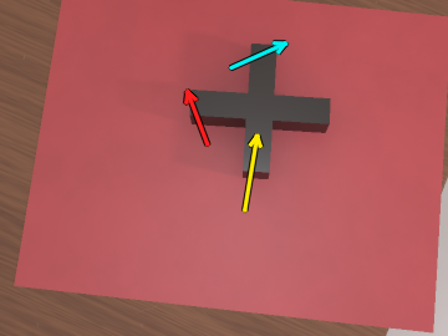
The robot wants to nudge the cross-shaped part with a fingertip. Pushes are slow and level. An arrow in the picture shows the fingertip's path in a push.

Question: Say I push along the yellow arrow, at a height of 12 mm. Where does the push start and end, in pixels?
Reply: From [244, 210] to [257, 135]

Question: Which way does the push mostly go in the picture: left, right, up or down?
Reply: up

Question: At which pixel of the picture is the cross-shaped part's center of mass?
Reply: [259, 111]

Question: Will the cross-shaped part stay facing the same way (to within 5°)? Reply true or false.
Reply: true
